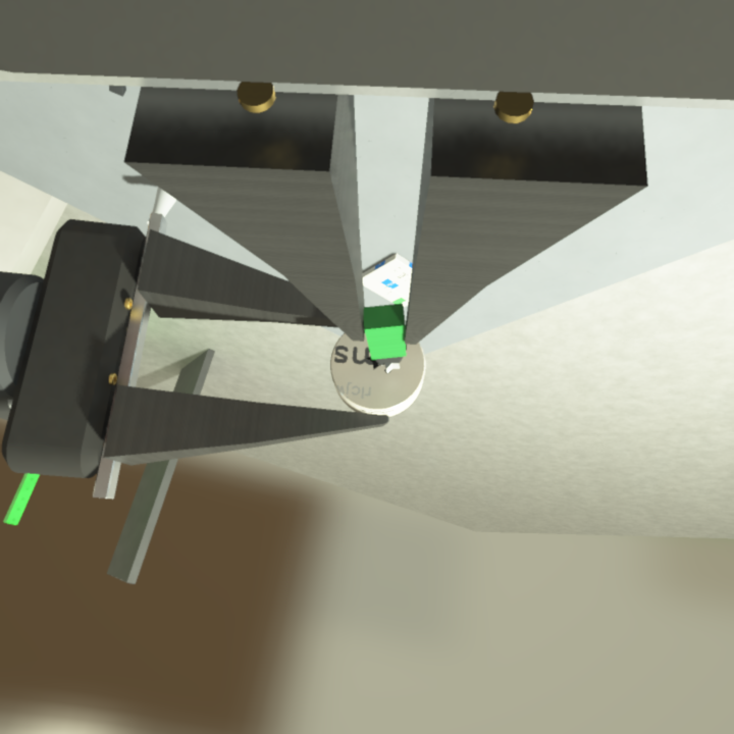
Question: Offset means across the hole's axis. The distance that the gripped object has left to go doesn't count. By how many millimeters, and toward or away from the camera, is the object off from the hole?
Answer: 4.7 mm toward the camera.
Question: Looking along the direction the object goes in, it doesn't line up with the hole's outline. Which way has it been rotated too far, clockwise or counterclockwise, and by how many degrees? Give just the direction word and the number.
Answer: counterclockwise 9
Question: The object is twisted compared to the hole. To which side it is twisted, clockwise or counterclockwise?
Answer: Counterclockwise
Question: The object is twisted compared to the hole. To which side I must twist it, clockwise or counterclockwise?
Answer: Clockwise
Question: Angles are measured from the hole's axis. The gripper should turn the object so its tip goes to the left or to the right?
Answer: So the tip goes to the left.
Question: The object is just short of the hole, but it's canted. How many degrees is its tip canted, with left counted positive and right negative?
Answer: -3°
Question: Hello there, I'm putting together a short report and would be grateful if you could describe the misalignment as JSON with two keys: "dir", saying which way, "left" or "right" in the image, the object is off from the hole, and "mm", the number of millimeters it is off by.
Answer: {"dir": "right", "mm": 4.9}
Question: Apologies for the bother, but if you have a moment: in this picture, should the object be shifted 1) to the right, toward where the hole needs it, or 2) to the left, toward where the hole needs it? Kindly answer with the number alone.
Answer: 2
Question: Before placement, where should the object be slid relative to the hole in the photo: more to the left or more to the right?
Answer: It should be slid more to the left.
